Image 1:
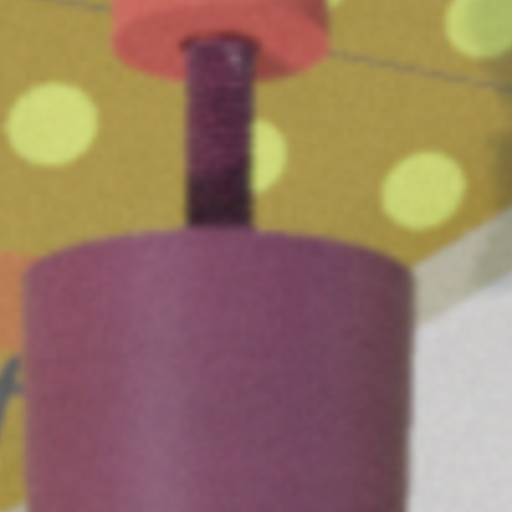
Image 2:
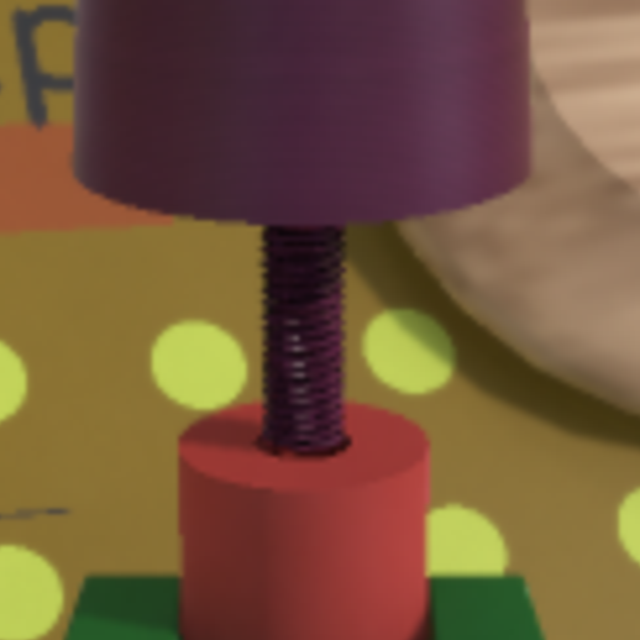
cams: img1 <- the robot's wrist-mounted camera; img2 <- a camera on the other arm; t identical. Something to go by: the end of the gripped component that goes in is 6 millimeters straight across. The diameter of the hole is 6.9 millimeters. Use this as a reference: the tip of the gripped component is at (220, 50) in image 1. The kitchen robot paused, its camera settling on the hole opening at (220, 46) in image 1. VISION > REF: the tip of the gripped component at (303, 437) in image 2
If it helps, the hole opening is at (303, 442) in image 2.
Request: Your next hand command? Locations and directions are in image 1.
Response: It's lined up and straight, so slide it straight in.
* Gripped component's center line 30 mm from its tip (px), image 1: (218, 408)
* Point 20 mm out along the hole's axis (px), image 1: (219, 281)
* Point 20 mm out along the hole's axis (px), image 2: (302, 169)
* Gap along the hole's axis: 0.4 mm
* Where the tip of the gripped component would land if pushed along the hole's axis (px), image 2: (303, 442)
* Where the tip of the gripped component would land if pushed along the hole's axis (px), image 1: (220, 46)
